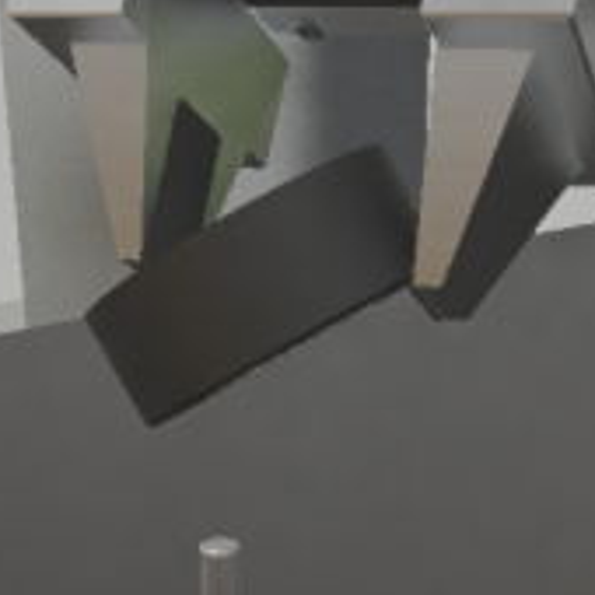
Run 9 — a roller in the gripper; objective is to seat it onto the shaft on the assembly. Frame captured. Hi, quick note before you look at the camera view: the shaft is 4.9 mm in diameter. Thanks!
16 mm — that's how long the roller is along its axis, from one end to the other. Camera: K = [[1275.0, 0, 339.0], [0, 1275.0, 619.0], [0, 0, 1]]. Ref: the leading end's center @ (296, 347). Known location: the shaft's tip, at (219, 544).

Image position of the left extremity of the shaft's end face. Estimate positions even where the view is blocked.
(198, 544)

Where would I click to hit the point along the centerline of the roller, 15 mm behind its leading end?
(240, 244)

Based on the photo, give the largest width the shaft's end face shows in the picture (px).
42 px

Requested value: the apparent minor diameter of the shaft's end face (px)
15 px

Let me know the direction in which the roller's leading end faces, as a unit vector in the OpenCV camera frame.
[0.48, 0.86, 0.19]

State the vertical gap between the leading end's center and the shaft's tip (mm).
16.7 mm

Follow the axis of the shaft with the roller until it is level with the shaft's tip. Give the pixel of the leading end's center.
(296, 468)

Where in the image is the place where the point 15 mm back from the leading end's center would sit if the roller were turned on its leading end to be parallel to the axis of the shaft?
(296, 230)

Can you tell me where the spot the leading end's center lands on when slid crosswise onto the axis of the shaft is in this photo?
(215, 404)

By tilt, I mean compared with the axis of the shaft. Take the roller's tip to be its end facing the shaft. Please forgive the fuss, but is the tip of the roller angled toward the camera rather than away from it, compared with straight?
Yes

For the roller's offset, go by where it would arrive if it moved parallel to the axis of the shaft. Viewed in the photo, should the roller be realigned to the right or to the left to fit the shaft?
Left

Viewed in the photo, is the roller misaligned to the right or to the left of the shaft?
Right

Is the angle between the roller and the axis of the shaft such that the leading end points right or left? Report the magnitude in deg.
right, 29°

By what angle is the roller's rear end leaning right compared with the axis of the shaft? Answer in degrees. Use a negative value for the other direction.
-29

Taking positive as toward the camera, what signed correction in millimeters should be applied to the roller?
+28.6 mm

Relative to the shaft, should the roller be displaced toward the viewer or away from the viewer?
Toward the viewer
